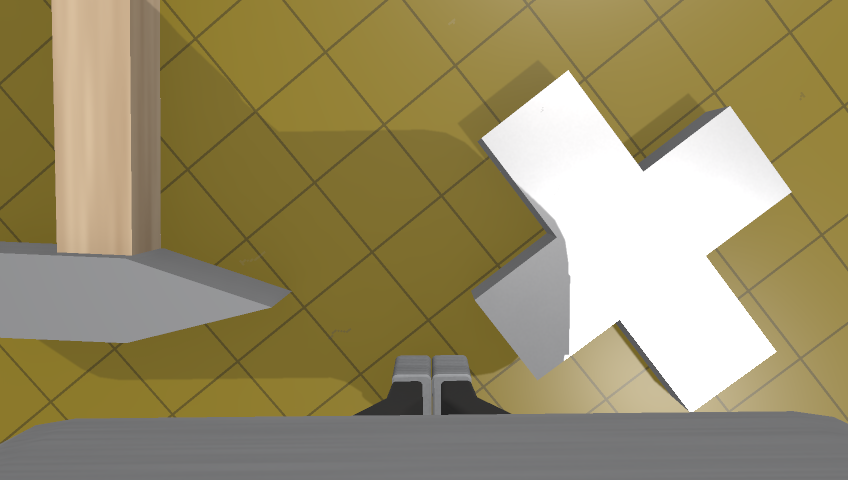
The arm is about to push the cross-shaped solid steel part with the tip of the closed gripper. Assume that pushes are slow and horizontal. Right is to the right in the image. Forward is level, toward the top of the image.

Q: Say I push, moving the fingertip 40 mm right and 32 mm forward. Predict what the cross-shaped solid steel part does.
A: It slides along with almost no turn.

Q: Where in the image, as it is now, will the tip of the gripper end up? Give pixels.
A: (583, 280)
